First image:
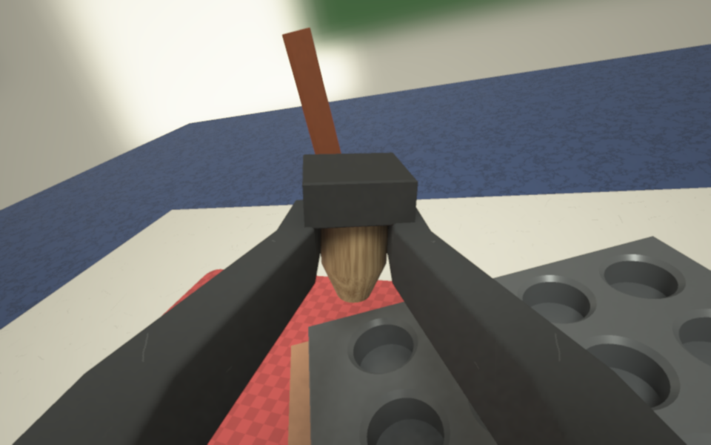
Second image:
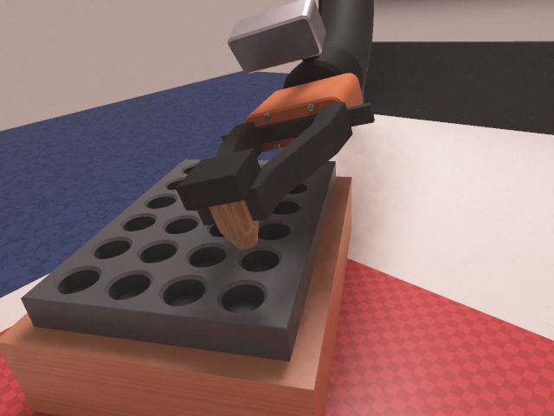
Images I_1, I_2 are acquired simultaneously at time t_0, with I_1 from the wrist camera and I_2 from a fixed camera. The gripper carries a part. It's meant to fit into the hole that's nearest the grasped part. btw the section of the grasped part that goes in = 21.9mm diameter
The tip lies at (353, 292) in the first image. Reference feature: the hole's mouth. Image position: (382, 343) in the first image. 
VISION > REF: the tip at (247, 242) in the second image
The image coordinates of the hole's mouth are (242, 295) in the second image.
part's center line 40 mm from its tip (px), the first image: (354, 183)
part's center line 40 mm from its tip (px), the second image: (219, 176)
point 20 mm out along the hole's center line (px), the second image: (238, 266)
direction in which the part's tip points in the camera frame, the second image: [0.31, 0.84, 0.44]
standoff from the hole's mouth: 32.2 mm
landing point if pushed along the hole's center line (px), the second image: (253, 290)
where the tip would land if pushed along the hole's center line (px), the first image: (371, 356)

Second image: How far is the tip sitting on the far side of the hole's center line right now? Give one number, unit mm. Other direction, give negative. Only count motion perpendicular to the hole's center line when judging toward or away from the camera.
2.6

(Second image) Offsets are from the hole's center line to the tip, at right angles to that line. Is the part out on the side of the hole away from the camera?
Yes

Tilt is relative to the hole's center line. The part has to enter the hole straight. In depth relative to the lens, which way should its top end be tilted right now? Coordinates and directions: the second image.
Toward the lens

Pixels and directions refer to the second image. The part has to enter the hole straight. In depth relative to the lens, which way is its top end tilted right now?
Away from the lens

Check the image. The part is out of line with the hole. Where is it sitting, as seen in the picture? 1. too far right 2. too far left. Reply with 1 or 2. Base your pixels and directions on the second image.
1

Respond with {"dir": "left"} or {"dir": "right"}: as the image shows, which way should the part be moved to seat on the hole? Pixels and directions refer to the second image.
{"dir": "left"}

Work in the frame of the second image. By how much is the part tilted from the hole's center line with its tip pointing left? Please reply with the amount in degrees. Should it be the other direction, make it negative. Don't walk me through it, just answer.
-13

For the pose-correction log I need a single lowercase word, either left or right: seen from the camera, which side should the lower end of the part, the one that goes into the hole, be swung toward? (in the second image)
left

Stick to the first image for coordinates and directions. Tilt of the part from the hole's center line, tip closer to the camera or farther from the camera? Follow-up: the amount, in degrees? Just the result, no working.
closer, 3°
